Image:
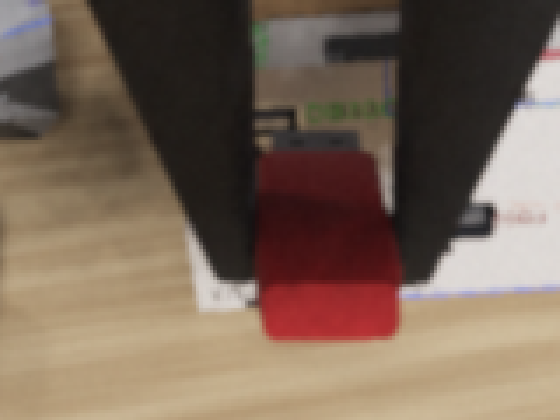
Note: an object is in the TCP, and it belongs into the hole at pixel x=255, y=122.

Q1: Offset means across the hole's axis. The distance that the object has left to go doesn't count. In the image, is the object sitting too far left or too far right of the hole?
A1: Right

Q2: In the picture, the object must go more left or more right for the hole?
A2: More left

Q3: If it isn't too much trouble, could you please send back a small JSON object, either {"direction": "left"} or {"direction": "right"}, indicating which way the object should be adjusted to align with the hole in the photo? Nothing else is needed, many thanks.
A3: {"direction": "left"}

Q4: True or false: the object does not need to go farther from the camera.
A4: False

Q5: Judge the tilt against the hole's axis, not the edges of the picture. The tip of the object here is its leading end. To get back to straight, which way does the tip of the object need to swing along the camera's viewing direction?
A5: Toward the camera

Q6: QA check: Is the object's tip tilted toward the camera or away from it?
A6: The tip is tilted 14° away from the camera.
